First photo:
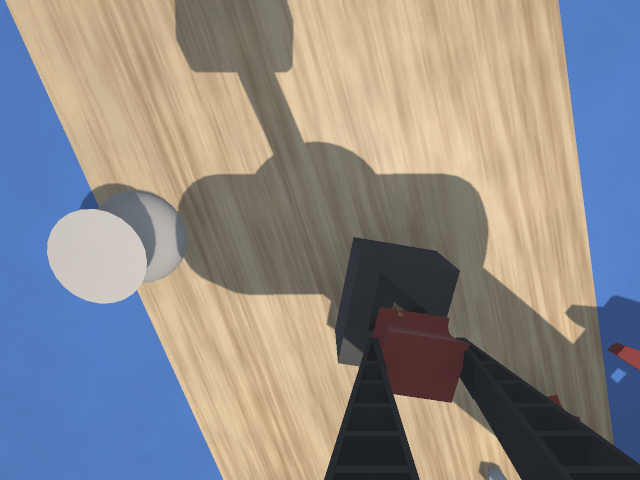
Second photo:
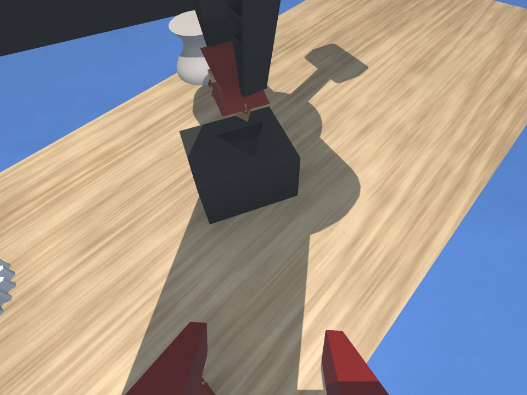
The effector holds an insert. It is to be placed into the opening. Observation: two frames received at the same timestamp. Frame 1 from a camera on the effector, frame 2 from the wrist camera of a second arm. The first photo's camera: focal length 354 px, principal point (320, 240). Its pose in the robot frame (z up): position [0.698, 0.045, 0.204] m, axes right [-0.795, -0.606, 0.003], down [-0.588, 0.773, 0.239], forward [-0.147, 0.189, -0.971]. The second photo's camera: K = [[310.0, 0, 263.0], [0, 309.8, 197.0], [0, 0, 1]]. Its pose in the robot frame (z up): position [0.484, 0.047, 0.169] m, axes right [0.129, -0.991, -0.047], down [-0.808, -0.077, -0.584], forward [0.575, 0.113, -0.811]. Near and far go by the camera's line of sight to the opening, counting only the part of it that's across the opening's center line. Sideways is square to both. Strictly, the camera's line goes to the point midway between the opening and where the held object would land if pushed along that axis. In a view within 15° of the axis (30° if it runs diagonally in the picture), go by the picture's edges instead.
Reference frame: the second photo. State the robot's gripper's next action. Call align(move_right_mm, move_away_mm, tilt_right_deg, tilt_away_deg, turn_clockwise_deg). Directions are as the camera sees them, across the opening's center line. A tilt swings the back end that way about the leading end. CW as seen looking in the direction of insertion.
align(0.3, 0.4, 0, 0, 0)
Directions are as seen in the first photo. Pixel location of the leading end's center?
(403, 330)
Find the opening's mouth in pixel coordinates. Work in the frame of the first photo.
(392, 306)
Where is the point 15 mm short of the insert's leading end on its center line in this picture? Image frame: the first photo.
(411, 348)
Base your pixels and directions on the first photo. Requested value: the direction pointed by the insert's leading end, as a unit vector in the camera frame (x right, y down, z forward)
[0.00, -0.24, 0.97]
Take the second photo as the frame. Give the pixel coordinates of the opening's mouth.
(244, 137)
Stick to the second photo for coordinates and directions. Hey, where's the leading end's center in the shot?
(239, 105)
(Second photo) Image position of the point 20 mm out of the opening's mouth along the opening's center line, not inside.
(240, 110)
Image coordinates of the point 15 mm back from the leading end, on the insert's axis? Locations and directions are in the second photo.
(236, 81)
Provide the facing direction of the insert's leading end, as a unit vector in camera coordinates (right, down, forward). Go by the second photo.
[0.05, 0.58, 0.81]
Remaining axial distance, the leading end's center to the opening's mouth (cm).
2.4 cm
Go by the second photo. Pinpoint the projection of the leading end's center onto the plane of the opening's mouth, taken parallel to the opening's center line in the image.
(243, 137)
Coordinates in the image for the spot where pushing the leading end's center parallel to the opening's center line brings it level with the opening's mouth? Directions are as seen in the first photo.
(392, 307)
